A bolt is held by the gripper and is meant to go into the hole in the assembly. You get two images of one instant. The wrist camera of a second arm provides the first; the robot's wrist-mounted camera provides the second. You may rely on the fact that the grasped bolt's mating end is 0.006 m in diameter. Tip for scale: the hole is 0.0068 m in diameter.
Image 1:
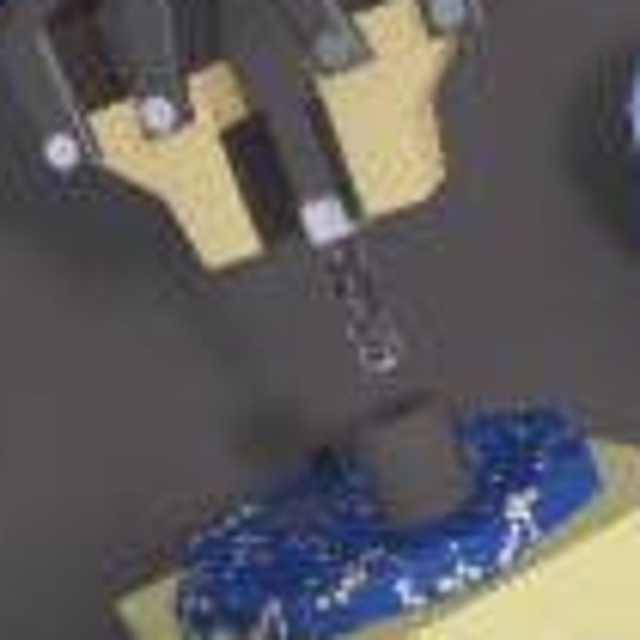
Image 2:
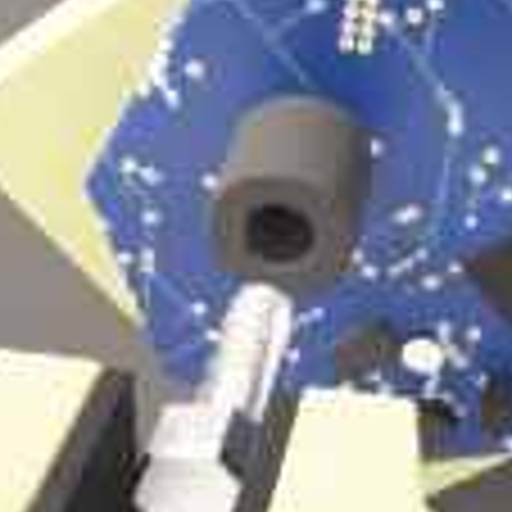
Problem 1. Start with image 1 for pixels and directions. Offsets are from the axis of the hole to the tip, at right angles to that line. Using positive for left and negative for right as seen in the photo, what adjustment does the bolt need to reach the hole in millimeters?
+1.8 mm

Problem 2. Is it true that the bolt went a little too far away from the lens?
Yes

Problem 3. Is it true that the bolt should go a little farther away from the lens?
No

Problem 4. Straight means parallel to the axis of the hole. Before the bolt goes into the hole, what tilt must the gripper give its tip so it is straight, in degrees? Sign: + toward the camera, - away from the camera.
+3°

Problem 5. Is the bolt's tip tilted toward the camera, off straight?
No.
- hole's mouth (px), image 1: (389, 410)
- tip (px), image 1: (385, 362)
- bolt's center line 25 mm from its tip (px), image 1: (322, 195)
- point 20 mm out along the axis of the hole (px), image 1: (337, 276)
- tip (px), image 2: (263, 311)
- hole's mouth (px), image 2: (279, 237)
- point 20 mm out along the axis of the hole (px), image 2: (237, 375)
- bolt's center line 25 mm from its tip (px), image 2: (194, 496)
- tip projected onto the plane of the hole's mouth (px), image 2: (274, 275)
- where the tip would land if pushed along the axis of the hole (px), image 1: (399, 399)
